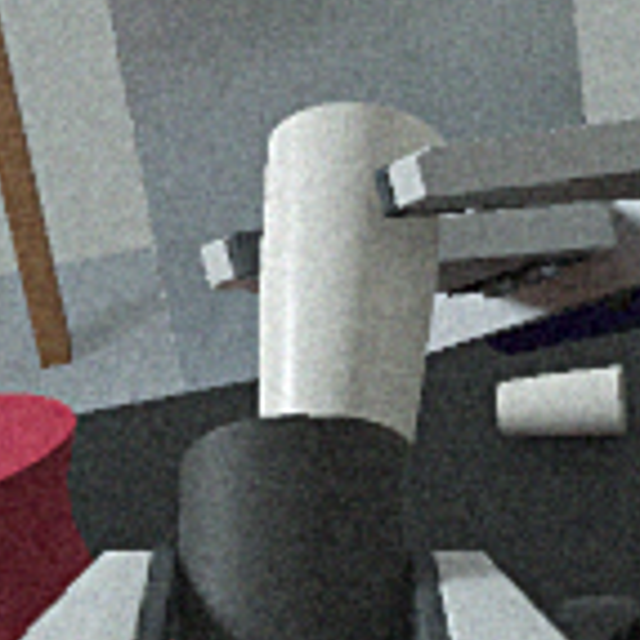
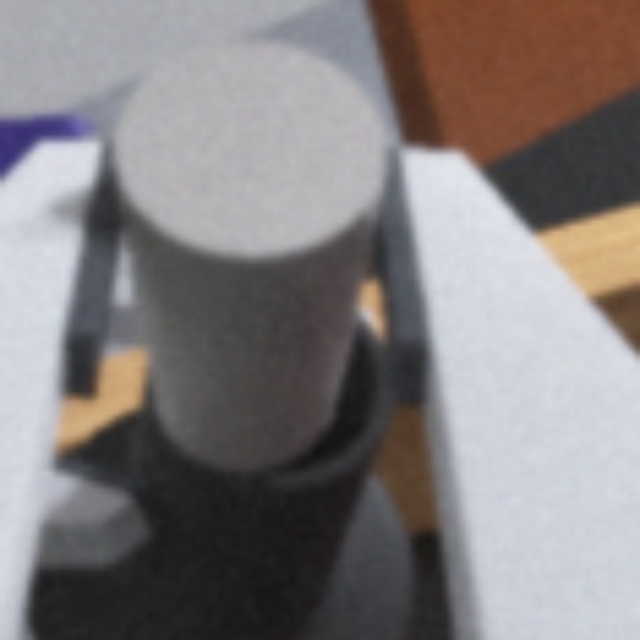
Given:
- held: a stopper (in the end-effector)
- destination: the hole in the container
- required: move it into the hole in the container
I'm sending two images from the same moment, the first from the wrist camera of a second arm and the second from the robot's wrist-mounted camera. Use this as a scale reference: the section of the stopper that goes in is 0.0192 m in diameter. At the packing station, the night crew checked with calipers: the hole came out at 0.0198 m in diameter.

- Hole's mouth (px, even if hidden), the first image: (293, 466)

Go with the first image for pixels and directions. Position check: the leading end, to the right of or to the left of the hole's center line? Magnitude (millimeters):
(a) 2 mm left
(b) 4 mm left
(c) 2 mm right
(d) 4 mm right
d
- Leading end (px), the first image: (335, 446)
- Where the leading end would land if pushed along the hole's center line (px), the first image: (335, 468)
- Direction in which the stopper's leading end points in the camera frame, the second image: [-0.04, 0.61, 0.80]
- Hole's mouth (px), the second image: (272, 376)

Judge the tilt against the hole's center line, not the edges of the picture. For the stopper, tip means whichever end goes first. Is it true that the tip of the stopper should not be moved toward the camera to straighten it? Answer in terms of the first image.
No

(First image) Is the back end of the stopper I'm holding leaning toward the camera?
Yes.

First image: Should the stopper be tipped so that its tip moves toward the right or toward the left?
Its tip should move toward the right.

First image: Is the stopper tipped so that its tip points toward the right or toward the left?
Its tip points toward the left.
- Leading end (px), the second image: (244, 391)
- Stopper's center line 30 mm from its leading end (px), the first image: (354, 202)
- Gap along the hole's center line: 3 mm

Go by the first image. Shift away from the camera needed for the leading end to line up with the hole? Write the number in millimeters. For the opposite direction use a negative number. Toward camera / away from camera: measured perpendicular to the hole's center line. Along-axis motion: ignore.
-1
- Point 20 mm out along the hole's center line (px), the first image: (293, 305)
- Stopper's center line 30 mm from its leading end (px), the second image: (249, 193)
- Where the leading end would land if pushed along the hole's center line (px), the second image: (241, 406)
